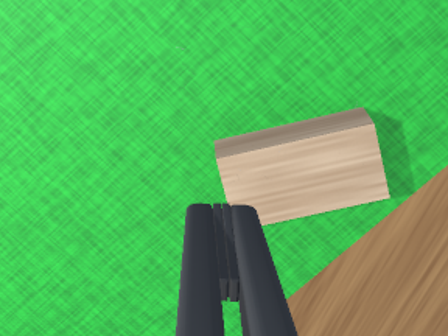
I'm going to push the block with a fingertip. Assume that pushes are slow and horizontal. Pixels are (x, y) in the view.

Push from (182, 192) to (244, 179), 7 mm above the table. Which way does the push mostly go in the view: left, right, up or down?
right

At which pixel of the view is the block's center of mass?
(299, 168)

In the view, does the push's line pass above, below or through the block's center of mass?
Through it

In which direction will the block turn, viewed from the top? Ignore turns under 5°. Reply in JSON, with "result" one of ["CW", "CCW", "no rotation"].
{"result": "no rotation"}
